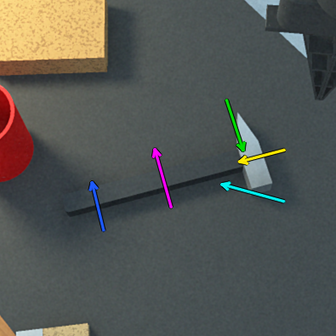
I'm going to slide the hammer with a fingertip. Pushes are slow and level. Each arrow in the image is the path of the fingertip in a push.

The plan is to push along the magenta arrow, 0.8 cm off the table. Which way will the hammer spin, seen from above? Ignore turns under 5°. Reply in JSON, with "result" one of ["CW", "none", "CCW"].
{"result": "CW"}
